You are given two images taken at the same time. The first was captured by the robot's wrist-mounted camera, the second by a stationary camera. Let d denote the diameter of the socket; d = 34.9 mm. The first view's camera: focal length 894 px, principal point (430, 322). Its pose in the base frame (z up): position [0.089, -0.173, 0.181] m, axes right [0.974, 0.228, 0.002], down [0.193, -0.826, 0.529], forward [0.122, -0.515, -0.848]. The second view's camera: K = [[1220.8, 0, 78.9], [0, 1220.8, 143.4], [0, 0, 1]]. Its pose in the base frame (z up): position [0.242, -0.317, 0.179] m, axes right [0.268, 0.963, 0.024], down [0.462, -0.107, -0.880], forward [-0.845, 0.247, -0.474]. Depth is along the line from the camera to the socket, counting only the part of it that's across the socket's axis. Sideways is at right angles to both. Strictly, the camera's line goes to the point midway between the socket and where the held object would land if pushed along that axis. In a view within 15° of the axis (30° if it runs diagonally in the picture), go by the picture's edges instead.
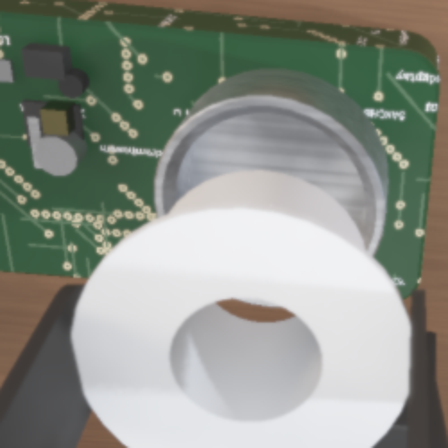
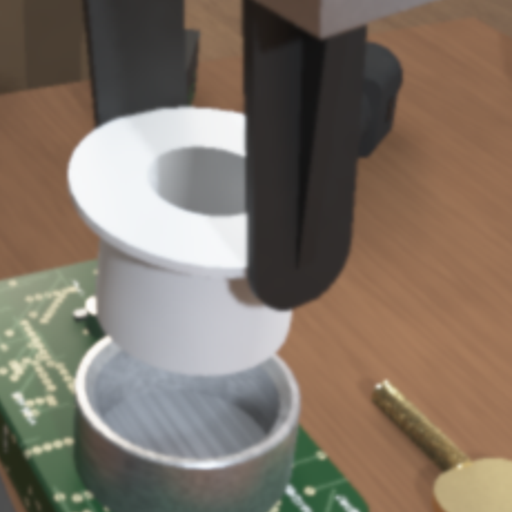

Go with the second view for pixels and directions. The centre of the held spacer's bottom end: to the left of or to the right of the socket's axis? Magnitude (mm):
Left, 0.4 mm

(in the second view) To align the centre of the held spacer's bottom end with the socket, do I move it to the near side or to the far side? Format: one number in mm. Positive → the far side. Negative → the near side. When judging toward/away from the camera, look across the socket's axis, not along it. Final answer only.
+2.3

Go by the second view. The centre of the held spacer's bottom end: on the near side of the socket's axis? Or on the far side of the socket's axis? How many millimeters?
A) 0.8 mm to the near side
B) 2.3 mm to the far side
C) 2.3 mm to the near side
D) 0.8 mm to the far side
C

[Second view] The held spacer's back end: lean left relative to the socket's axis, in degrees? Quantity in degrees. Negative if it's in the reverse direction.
-2.6

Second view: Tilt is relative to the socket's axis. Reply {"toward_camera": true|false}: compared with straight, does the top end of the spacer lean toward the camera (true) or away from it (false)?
{"toward_camera": true}
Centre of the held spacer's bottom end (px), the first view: (262, 268)
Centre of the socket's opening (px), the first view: (269, 209)
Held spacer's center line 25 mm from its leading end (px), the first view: (248, 352)
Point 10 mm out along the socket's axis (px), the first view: (261, 234)
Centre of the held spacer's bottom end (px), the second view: (191, 308)
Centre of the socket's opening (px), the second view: (187, 386)
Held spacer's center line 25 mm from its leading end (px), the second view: (207, 192)
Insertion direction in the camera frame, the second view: [-0.02, 0.88, 0.47]
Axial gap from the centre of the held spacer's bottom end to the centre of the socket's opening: 19.4 mm
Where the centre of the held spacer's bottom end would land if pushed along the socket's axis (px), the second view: (184, 393)
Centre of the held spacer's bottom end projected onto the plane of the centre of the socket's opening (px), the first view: (279, 218)

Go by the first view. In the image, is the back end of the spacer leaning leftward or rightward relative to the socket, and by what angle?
Rightward, 4.0°
